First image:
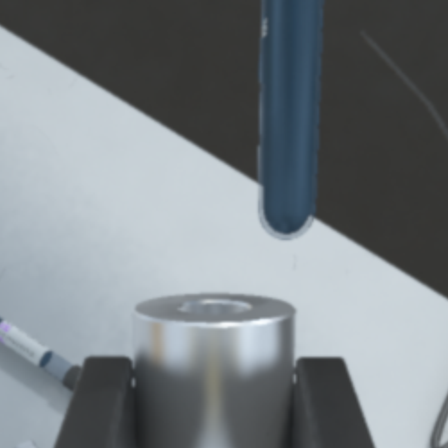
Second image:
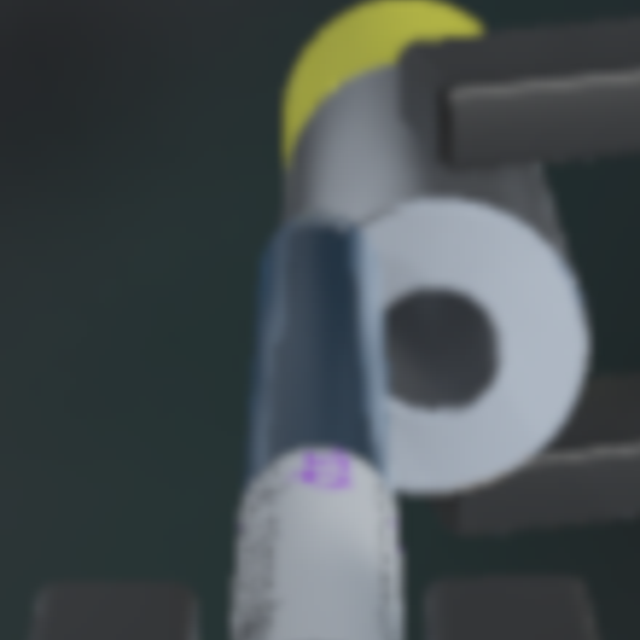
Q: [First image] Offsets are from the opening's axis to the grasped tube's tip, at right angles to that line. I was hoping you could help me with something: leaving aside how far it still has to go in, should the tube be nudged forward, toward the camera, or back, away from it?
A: forward
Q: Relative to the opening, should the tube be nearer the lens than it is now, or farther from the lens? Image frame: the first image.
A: Nearer
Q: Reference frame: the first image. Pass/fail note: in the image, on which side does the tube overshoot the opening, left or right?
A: Right
